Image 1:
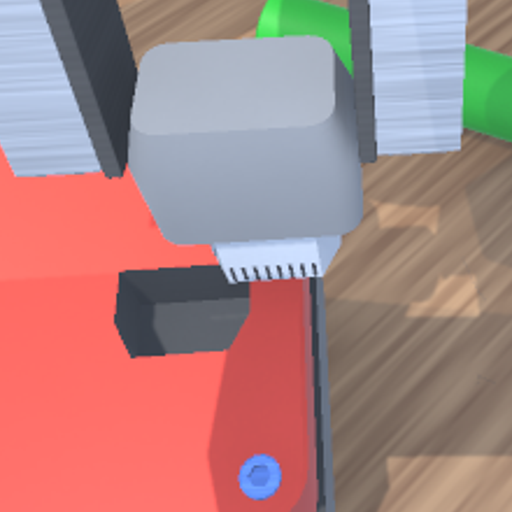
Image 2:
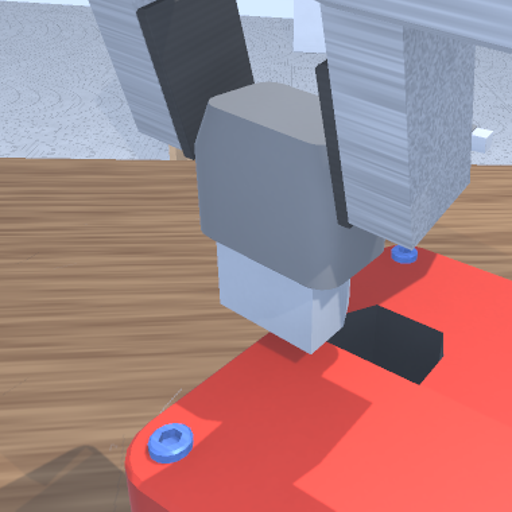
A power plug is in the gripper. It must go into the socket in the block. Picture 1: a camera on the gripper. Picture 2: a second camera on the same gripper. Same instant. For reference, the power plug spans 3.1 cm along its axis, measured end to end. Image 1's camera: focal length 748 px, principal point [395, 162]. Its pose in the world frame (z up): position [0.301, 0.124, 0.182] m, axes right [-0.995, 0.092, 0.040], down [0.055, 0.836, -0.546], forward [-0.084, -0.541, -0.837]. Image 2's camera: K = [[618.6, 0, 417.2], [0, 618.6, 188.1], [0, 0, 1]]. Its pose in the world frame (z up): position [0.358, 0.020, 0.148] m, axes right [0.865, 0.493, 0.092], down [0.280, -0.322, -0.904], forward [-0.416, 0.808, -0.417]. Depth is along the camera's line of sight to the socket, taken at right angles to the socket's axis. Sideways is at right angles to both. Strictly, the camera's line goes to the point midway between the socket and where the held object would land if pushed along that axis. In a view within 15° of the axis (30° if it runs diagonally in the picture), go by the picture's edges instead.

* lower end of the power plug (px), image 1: [277, 240]
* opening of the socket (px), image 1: [182, 308]
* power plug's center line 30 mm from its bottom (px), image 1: [236, 88]
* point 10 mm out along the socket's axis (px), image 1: [166, 276]
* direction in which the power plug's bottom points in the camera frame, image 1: [0.01, 0.59, 0.81]
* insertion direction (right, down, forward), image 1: [-0.04, 0.55, 0.84]
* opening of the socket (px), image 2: [388, 338]
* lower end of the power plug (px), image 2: [292, 307]
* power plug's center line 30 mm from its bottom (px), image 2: [293, 117]
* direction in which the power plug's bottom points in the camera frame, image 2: [-0.10, 0.87, 0.48]
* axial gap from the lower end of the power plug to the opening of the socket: 4.0 mm
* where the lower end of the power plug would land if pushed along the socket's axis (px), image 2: [292, 330]
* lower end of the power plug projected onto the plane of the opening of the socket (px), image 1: [280, 253]
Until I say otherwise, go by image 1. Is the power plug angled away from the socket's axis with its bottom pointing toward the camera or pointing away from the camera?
toward
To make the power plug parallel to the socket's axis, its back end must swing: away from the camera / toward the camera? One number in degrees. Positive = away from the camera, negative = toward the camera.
-4
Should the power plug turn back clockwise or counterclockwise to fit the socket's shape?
counterclockwise
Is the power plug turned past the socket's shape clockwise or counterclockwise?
clockwise
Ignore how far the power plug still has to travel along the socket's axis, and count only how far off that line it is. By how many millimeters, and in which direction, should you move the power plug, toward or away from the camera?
2.7 mm toward the camera
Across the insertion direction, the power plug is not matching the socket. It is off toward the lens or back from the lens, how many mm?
Back from the lens, 2.7 mm.
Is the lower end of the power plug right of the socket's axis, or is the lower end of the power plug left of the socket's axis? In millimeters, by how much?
right, 14.2 mm
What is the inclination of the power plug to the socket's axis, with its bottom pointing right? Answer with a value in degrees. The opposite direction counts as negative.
1
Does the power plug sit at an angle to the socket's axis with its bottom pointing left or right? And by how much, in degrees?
right, 1°
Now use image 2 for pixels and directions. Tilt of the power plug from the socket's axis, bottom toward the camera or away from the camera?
away
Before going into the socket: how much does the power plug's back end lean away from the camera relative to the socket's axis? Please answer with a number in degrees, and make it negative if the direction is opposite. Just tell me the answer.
-4
